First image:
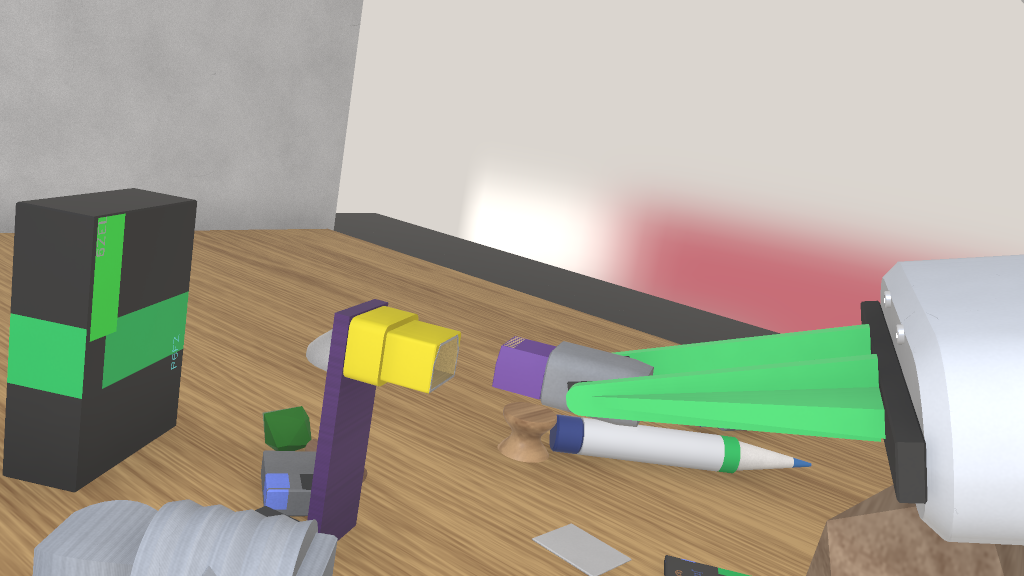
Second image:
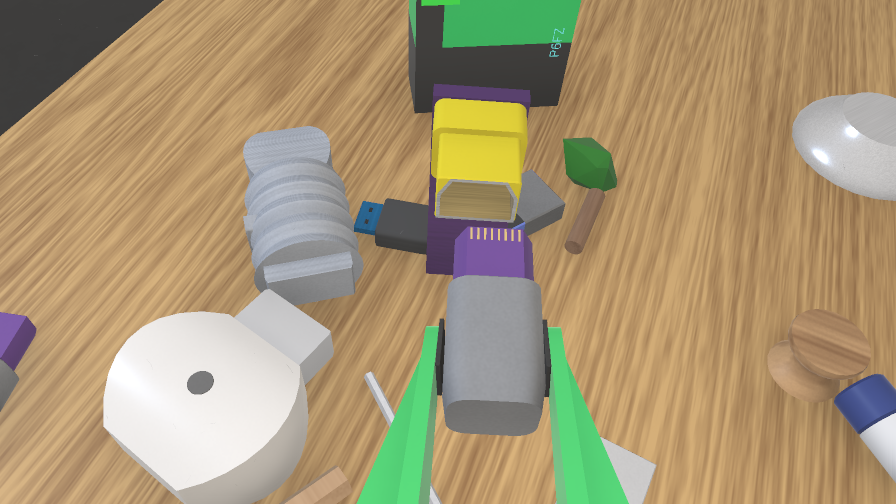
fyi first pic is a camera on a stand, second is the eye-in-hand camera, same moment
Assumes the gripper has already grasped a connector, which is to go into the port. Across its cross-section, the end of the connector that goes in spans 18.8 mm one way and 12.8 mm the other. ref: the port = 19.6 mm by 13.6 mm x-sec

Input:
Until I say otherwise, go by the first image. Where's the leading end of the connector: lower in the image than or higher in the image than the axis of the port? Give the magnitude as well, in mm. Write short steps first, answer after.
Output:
Tip at (504, 359), port at (445, 361)
Gap along the axis ≈ 18.0 mm
Pushed straight in, it lands at (452, 345)
Its miss has a component of 17.2 px toward the top of the picture
Scale that way ≈ 3.12 px/mm
Offset = 17.2 / 3.12 = 5.5 mm
=> higher, 5.5 mm

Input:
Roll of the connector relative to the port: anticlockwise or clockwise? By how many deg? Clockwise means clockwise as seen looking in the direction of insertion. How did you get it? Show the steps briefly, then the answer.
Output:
Across its tip, its midline runs from (501, 378) to (507, 340)
Matched to the port, that would run from (501, 378) to (508, 340)
So it's rolled about 1° anticlockwise
=> anticlockwise, 1°

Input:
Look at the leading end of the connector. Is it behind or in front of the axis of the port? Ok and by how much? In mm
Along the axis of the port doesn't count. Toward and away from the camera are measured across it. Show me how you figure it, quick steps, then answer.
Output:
The first image: tip at (504, 359), port at (445, 361)
The second image: tip at (493, 244), port at (476, 201)
Let g be the gap along the axis, d the offset away from the first image's camera, and s the offset downward in the first image
s ≈ -5.5 mm
In the first image it looks 17.8 mm out along the axis: 0.95 g + 0.32 d = 17.8
In the second image it looks 4.2 mm across the axis (right is positive): 0.93 d - 0.37 s = 4.2
Solving: g = 18.0 mm, d = 2.3 mm
=> behind, 2.3 mm
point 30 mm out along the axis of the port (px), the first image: (534, 385)
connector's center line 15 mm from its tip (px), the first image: (549, 371)
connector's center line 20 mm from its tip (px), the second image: (493, 312)
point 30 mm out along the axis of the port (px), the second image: (474, 293)
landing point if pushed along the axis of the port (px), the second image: (493, 190)

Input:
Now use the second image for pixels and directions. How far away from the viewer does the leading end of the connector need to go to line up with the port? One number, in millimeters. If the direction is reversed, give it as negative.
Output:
+4.2

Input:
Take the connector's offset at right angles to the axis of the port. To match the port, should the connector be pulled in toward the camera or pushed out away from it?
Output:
Pushed out
